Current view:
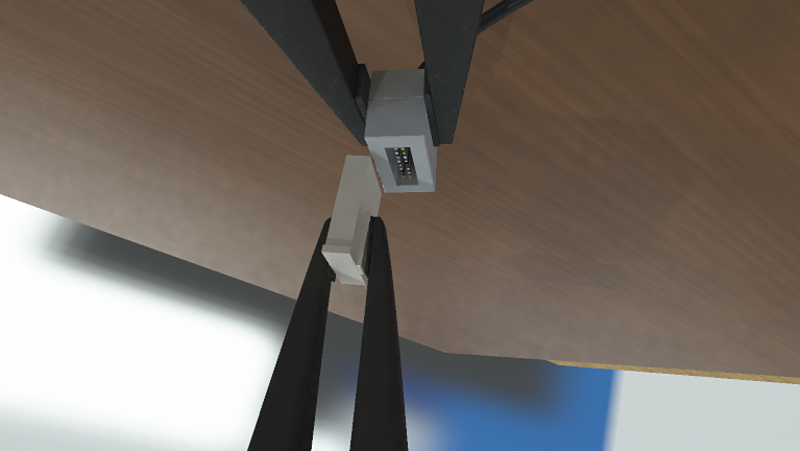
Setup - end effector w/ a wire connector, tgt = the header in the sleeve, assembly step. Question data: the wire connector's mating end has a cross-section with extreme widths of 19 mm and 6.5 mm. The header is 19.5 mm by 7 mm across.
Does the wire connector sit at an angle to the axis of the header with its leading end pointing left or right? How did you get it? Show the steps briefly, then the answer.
Leading end at (365, 174)
20 mm back along its center line: (352, 235)
If it were straight, that would be at (358, 237)
The difference has a component of 5.9 px left
At about 3.76 px/mm, that's 5.9 / 3.76 = 1.6 mm
Its tail end leans asin(1.6 / 20) = 5° that way, so its leading end points right
Answer: Right

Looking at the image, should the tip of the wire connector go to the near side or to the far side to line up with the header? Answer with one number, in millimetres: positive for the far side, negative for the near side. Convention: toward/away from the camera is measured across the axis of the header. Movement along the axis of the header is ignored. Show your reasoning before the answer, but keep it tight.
Leading end at (365, 174), header at (402, 167)
Gap along the axis ≈ 2.0 mm
Pushed straight in, it lands at (365, 168)
Its miss has a component of 5.4 px to the far side
Scale that way ≈ 1.89 px/mm
Offset = 5.4 / 1.89 = 2.9 mm
Answer: -2.9

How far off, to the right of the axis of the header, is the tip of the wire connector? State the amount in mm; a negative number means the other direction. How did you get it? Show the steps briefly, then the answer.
Leading end at (365, 174), header at (402, 167)
Gap along the axis ≈ 2.0 mm
Pushed straight in, it lands at (365, 168)
Its miss has a component of 36.7 px left
Scale that way ≈ 3.49 px/mm
Offset = 36.7 / 3.49 = 10.5 mm
Answer: -10.5

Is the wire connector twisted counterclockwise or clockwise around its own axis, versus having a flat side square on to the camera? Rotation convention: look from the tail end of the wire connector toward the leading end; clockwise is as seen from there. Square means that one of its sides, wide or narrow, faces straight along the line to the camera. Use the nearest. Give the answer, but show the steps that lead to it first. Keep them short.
Across its leading end, its midline runs from (354, 174) to (376, 175)
Square to the camera, that would run from (353, 172) to (376, 177)
So it's rolled about 18° counterclockwise
Answer: Counterclockwise

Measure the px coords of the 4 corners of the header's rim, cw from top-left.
(384, 147), (410, 147), (419, 185), (396, 185)
